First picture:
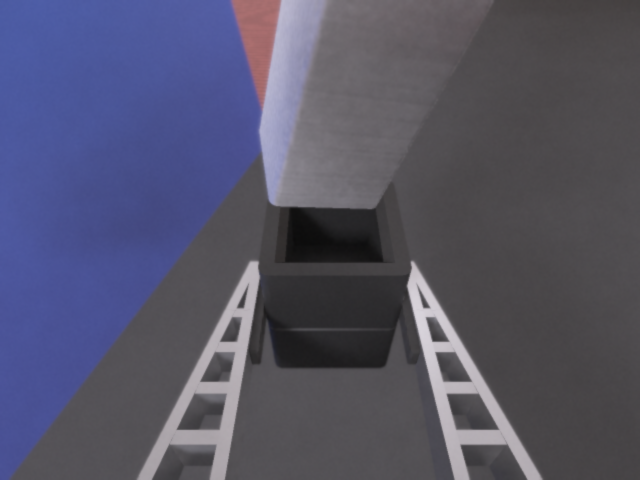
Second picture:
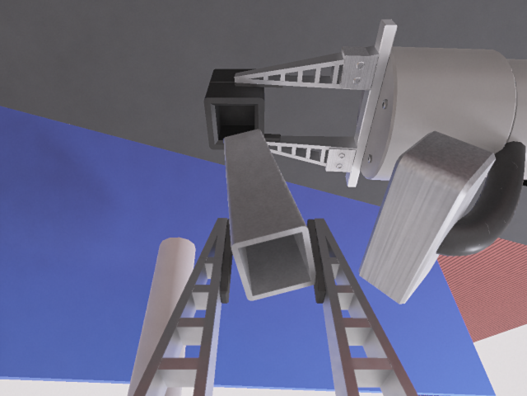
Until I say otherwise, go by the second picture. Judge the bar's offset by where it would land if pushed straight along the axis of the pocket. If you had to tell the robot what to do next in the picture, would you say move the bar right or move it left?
I'd say move it left.
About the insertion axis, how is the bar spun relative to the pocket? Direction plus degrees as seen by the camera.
CCW 12°
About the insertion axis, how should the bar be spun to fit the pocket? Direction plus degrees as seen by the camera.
CW 12°
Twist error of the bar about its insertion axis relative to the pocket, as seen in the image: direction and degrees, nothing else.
counterclockwise 12°
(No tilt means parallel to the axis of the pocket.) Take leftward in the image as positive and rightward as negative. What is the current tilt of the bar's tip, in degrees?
5°
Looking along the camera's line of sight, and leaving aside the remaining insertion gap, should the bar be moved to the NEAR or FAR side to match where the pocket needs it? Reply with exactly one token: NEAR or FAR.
NEAR
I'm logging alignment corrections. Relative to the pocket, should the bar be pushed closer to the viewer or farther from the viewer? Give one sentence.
It should be pushed closer to the viewer.
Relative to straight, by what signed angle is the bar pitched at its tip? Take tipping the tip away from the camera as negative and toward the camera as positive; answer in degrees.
-16°
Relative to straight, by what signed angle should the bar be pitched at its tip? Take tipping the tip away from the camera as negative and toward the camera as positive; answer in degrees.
+16°
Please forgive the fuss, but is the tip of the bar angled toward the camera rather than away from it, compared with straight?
No
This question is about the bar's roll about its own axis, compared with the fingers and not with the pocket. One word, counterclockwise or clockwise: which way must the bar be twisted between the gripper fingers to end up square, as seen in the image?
clockwise
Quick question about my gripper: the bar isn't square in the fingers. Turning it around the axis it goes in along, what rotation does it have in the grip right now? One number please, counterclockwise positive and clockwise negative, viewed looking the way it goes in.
13°
